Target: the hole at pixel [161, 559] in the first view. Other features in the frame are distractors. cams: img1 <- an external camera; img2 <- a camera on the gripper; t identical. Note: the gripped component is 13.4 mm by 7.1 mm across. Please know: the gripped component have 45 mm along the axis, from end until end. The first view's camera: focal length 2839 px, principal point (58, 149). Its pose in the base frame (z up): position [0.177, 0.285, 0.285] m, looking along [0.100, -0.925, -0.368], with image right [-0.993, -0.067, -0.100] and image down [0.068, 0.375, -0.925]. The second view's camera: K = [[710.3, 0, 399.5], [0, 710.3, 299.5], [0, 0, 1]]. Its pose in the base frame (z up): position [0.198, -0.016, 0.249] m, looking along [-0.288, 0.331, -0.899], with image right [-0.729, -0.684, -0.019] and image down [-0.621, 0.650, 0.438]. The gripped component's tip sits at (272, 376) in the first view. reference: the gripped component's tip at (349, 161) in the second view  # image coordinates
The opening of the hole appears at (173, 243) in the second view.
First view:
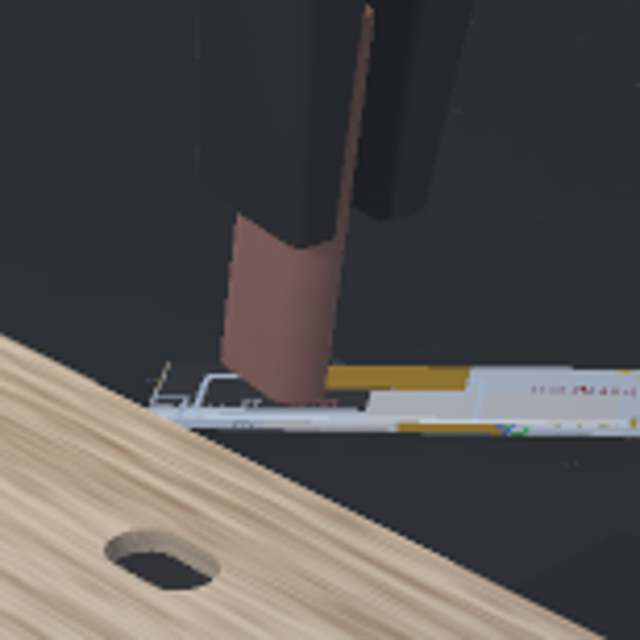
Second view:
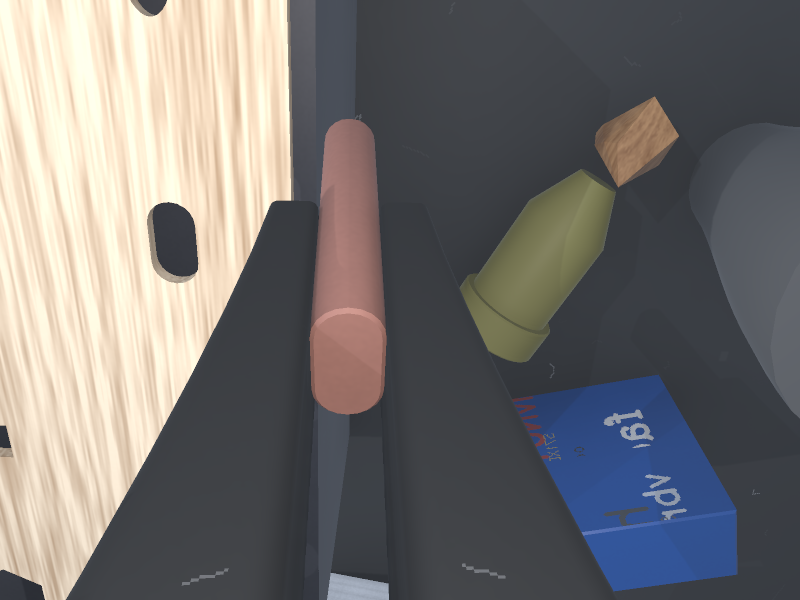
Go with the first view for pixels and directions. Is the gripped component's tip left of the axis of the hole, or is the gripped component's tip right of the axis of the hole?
right
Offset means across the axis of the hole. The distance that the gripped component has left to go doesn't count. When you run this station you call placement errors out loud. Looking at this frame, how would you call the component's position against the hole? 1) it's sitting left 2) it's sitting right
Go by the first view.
2
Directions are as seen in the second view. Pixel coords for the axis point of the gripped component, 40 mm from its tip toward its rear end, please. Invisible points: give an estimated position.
(348, 335)
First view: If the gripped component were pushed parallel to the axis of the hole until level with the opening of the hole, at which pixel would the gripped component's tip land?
(275, 409)
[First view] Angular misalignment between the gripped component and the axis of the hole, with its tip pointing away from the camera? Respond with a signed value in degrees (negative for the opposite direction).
5
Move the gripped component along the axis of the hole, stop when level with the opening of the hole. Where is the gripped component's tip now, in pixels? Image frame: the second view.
(351, 154)
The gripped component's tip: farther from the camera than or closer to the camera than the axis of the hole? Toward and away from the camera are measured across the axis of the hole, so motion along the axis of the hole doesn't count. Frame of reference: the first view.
farther
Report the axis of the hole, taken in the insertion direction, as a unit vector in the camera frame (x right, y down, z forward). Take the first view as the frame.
[0.10, 0.92, 0.37]
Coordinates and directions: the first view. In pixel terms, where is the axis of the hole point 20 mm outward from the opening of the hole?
(143, 377)
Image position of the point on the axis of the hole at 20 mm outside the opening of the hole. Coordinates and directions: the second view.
(127, 298)
